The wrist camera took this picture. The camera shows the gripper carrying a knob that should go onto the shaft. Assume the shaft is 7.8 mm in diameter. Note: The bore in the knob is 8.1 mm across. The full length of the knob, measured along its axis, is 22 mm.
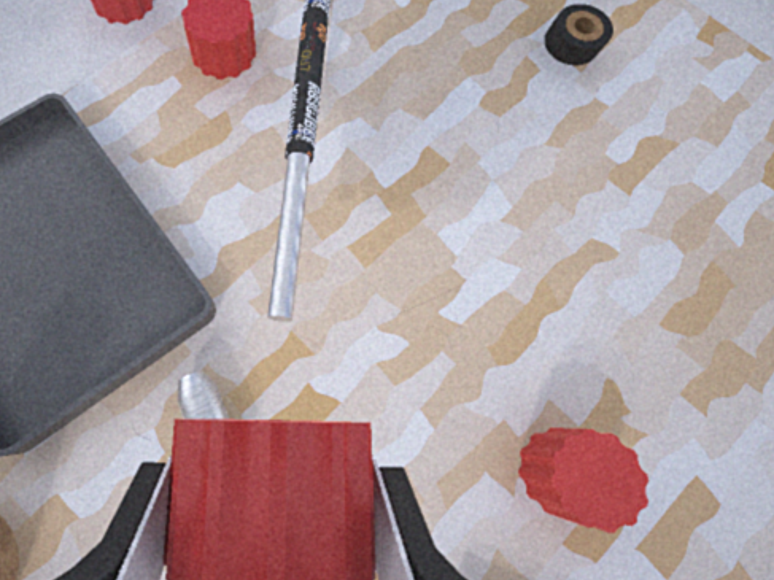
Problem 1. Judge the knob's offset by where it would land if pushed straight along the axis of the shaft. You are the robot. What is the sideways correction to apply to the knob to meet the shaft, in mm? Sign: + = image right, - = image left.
-1 mm
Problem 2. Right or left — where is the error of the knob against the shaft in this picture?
Right
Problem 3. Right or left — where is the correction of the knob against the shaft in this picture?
Left
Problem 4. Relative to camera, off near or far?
Near
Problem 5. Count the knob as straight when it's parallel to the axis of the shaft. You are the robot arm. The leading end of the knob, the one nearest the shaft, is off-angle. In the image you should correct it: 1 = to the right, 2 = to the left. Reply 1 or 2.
1
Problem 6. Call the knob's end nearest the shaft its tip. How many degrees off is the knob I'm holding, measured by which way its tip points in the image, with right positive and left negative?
-5.4°
